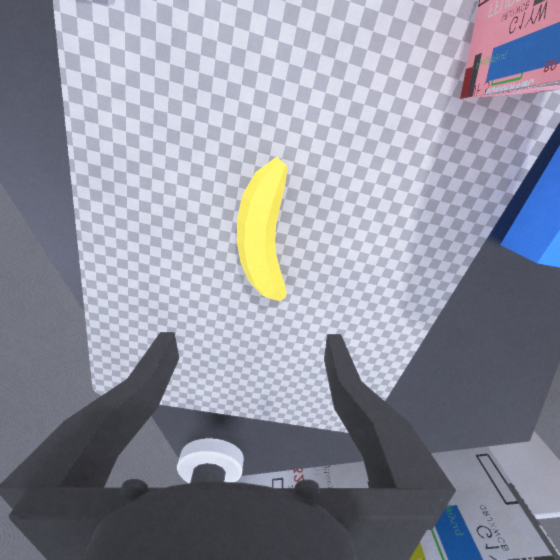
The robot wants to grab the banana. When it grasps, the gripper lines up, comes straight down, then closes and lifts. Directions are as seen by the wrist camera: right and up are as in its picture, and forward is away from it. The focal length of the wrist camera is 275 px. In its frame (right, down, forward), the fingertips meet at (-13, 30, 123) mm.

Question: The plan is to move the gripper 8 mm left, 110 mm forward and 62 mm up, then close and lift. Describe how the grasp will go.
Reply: It's held firmly, and lifts cleanly.

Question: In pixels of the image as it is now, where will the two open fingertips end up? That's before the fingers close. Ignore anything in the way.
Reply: (216, 240) and (294, 242)

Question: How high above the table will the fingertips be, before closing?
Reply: 11 mm
